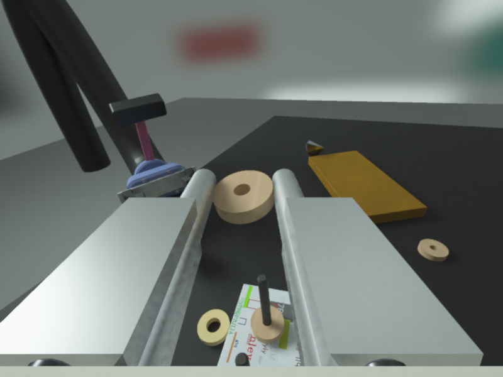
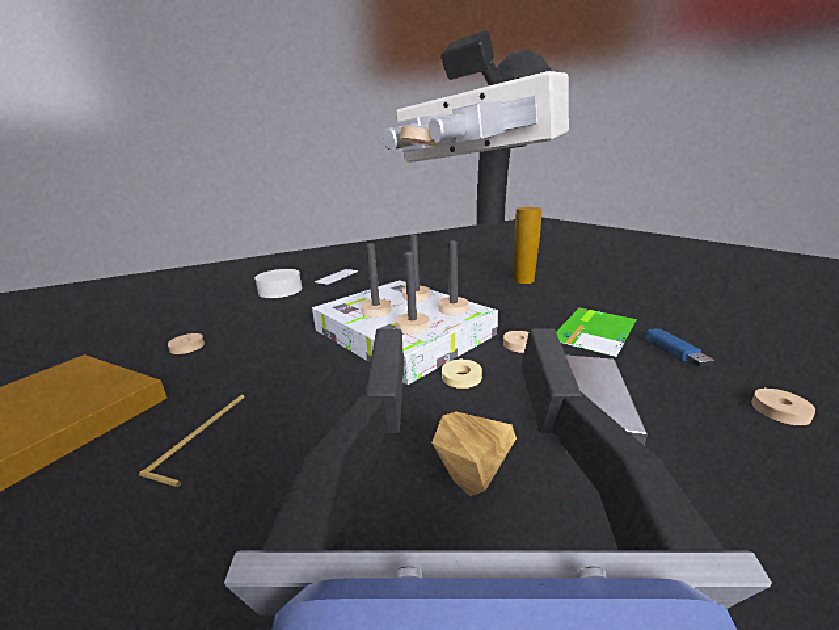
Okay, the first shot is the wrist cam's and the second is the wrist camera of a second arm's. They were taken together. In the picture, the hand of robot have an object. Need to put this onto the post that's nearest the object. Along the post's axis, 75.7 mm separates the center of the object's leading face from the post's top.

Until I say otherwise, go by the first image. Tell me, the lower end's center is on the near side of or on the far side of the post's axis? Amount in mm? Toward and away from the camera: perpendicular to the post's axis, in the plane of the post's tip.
15.0 mm to the near side
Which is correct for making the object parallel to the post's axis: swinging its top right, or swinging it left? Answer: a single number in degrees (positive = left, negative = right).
-7
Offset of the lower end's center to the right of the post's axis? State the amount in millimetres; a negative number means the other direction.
-4.3
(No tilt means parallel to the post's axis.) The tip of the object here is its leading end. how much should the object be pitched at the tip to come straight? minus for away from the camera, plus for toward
+8°
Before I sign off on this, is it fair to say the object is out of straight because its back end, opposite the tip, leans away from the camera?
No
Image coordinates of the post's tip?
(262, 277)
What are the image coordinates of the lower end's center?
(245, 201)
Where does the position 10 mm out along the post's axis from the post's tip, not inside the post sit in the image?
(261, 268)
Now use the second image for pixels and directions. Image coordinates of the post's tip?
(408, 252)
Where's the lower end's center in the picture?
(418, 142)
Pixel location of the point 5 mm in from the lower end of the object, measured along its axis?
(419, 134)
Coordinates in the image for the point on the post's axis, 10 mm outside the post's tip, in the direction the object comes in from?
(408, 238)
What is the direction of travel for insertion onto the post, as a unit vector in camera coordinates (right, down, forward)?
[0.03, 0.93, 0.37]
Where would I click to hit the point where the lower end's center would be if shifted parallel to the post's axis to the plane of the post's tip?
(423, 248)
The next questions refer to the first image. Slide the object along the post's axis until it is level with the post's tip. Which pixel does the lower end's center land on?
(258, 298)
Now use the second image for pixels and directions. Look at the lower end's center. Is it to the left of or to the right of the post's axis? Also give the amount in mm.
11.0 mm right
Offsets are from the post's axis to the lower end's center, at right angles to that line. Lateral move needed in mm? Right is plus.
-11.0 mm
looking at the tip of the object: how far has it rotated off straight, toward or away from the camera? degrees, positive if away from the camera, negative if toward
-4°
